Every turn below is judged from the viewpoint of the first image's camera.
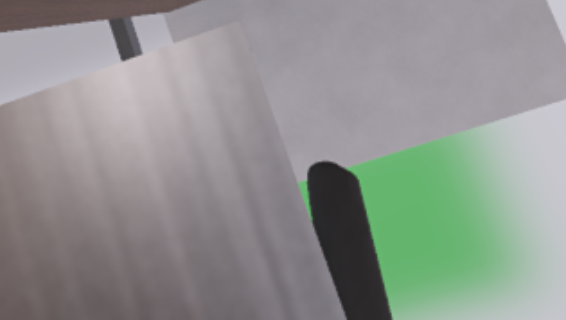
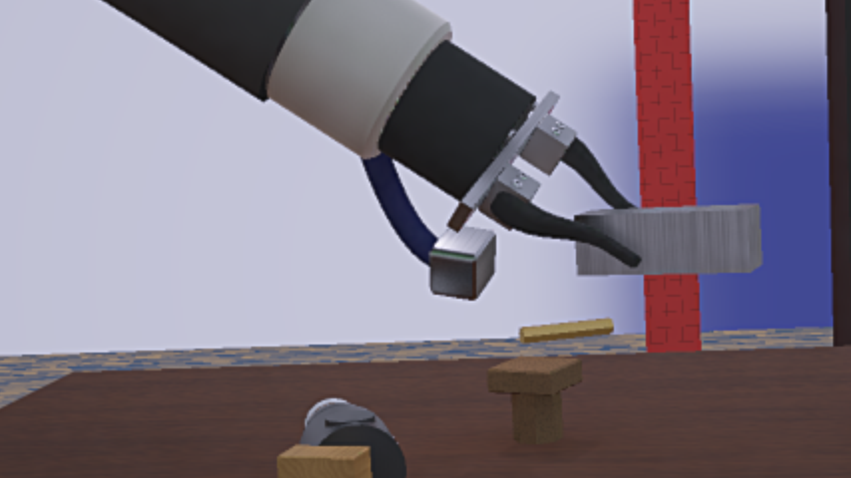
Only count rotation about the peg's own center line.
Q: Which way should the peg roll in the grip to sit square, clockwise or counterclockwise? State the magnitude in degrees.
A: 19° clockwise
